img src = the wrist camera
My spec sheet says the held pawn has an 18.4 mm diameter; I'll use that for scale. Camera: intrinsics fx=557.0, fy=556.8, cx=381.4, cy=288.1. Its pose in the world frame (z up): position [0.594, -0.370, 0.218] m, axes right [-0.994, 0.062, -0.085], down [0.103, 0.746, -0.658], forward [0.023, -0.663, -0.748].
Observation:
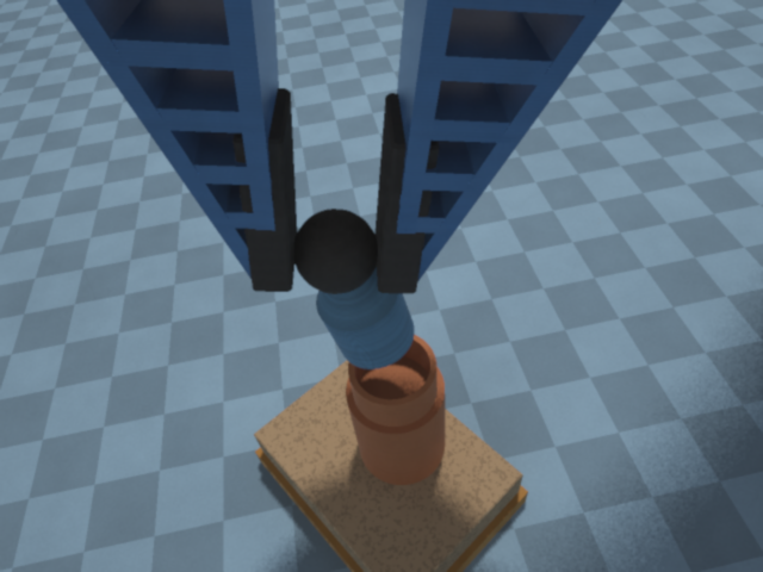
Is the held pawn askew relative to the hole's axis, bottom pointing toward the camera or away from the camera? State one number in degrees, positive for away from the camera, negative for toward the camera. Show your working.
If it were straight, the held pawn would be seen about 37° from end-on
It's seen about 35° from end-on
Its top leans 37 - 35 = 2° toward the camera, so its bottom points away from the camera
Final answer: 2
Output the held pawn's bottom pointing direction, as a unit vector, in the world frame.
[-0.17, -0.06, -0.98]
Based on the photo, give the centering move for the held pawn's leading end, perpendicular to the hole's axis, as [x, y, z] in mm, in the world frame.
[-2.7, 1.0, 0.0]
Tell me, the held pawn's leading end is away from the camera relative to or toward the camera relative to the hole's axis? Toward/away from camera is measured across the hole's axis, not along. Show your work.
Bottom at (377, 335), hole at (392, 365)
Gap along the axis ≈ 11.8 mm
Pushed straight in, it lands at (381, 363)
Its miss has a component of 3.9 px away from the camera
Scale that way ≈ 3.32 px/mm
Offset = 3.9 / 3.32 = 1.2 mm
Final answer: away
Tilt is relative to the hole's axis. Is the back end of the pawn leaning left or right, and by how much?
Left, 10°
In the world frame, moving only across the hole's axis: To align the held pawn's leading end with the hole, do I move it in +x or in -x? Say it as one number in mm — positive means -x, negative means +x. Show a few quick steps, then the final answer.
Move right ≈ 2.6 mm, along [-1.00, -0.05, 0.00]
Move away from the camera ≈ -1.2 mm, along [0.05, -1.00, 0.00]
x: 2.6 × -1.0 + -1.2 × 0.05 = -2.7 mm
Final answer: 2.7
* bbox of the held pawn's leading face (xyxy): [342, 305, 412, 368]
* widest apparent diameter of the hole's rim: 76 px
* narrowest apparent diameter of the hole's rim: 64 px
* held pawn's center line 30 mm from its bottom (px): (338, 256)
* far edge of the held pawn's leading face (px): (372, 306)
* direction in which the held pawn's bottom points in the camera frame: [0.25, 0.58, 0.77]
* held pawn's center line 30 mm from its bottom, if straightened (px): (363, 245)
